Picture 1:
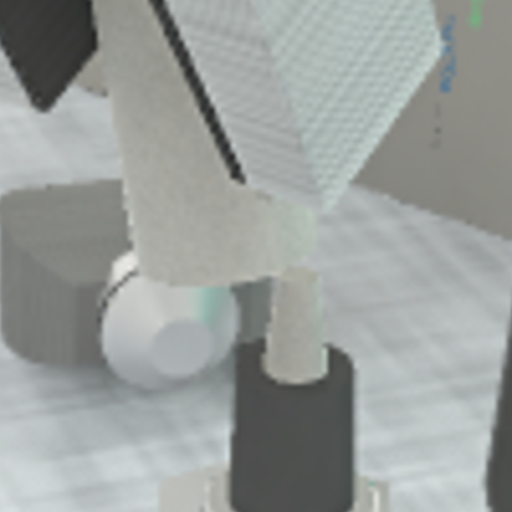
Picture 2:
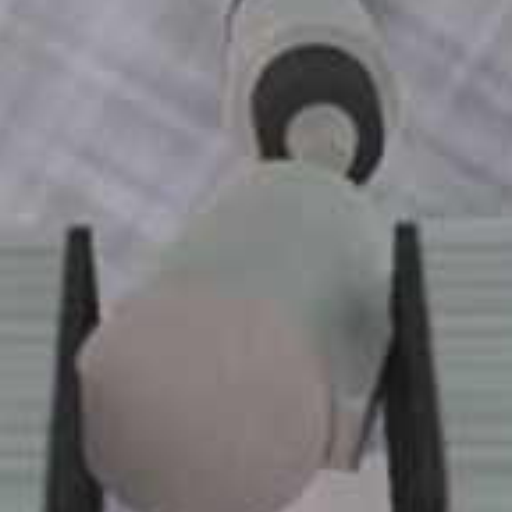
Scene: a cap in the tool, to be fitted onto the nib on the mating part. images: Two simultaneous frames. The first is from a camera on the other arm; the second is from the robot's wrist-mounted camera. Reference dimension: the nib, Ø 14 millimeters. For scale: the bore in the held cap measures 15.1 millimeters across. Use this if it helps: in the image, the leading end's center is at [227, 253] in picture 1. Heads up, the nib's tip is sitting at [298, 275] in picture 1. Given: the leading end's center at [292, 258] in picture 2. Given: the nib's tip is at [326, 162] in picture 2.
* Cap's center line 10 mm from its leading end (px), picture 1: [212, 161]
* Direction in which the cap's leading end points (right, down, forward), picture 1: [0.13, 0.91, 0.38]
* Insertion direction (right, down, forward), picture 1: [-0.03, 0.88, 0.48]
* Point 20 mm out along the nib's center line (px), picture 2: [337, 215]
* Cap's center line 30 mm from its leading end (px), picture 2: [225, 368]
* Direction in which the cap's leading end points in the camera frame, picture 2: [0.11, -0.30, 0.95]
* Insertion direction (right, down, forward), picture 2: [-0.08, -0.29, 0.95]
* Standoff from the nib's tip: 5 mm
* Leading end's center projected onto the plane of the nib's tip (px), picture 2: [290, 244]
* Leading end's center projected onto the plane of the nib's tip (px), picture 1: [226, 293]
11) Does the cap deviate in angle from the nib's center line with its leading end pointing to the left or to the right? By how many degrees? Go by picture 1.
Right, 9°
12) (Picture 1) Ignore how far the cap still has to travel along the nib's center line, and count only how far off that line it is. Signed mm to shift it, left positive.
-7 mm
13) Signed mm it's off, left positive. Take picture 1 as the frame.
7 mm
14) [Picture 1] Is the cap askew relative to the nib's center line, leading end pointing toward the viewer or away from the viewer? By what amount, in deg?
Toward, 6°
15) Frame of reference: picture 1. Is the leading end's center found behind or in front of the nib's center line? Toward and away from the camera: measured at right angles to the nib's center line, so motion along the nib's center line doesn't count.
In front
